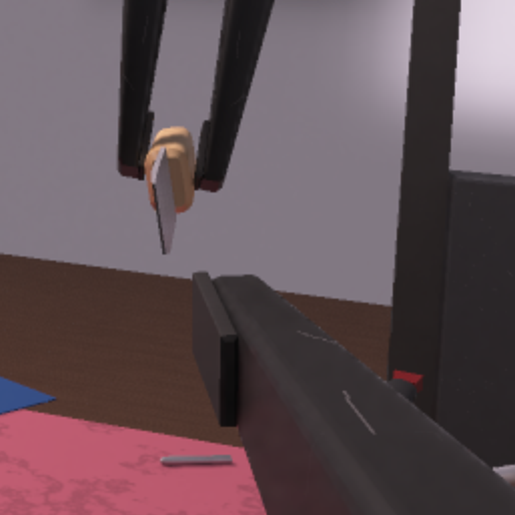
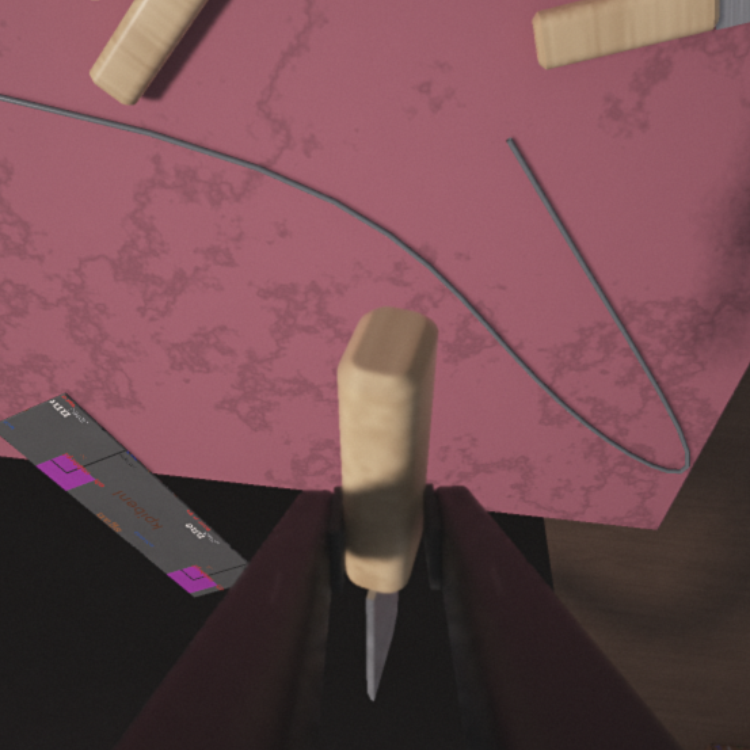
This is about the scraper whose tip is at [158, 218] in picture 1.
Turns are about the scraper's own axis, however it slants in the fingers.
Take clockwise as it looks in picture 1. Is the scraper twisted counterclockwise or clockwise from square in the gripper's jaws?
Counterclockwise

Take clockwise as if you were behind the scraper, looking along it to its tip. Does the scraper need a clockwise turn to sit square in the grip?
No
